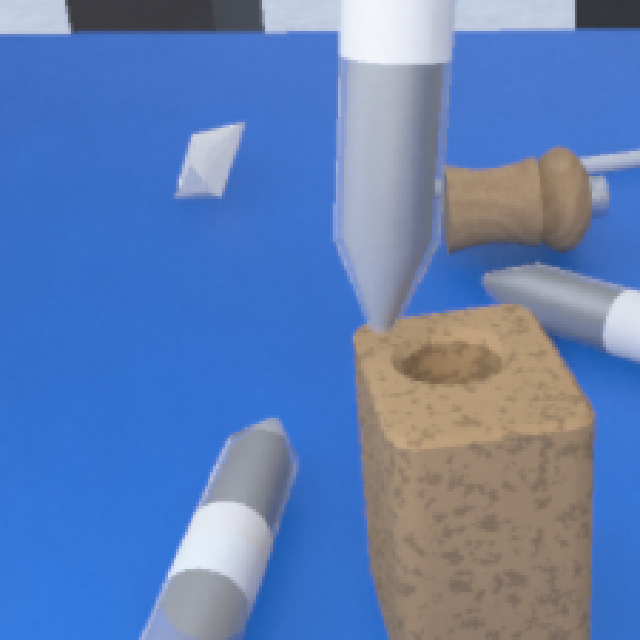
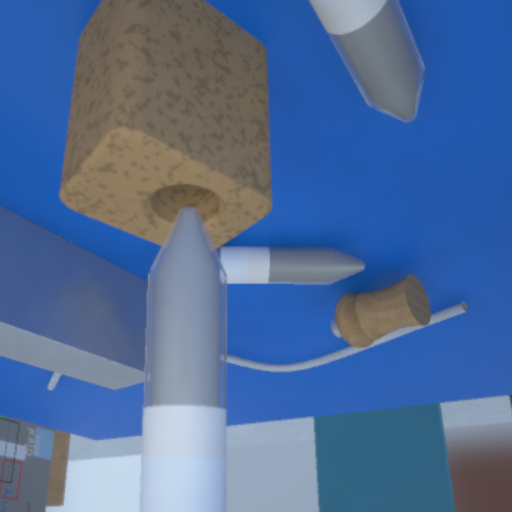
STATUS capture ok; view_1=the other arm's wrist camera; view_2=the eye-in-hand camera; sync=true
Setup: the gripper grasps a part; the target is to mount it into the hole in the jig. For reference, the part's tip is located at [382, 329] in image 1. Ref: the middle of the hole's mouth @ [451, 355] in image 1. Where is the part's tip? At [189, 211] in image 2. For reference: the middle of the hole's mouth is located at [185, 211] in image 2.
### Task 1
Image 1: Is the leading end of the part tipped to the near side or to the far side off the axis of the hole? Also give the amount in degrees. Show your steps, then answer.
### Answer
If it were straight, the part would be seen about 64° from end-on
It's seen about 70° from end-on
Its rear end leans 70 - 64 = 6° to the far side, so its leading end points to the near side
Answer: 6 degrees to the near side
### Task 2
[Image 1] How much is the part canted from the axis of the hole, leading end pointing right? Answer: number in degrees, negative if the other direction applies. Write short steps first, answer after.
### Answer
Leading end at [382, 329]
50 mm back along its center line: [397, 29]
If it were straight, that would be at [363, 36]
The difference has a component of 33.1 px right
At about 6.44 px/mm, that's 33.1 / 6.44 = 5.1 mm
Its rear end leans asin(5.1 / 50) = 6° that way, so its leading end points left
Answer: -6
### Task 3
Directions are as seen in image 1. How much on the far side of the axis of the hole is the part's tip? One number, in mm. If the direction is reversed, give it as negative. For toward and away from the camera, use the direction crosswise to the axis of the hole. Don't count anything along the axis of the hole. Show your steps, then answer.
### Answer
Image 1: leading end at [382, 329], hole at [451, 355]
Image 2: leading end at [189, 211], hole at [185, 211]
Let g be the gap along the axis, d the offset away from image 1's camera, and s the offset to the right in image 1
s ≈ -12.0 mm
In image 1 it looks 5.0 mm out along the axis: 0.89 g + 0.46 d + 0.01 s = 5.0
In image 2 it looks 0.9 mm across the axis (right is positive): 0.72 d - 0.7 s = 0.9
Solving: g = 11.1 mm, d = -10.4 mm
Answer: -10.4
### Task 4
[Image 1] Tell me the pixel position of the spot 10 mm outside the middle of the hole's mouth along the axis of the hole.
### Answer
[449, 305]
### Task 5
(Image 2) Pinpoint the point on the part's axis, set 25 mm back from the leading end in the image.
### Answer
[186, 315]
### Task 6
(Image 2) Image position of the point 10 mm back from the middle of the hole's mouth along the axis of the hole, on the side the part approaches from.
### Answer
[184, 243]
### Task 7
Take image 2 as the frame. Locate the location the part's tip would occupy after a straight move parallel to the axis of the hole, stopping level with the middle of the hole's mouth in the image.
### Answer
[190, 171]
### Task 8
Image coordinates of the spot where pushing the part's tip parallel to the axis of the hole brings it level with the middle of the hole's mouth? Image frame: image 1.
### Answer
[385, 385]
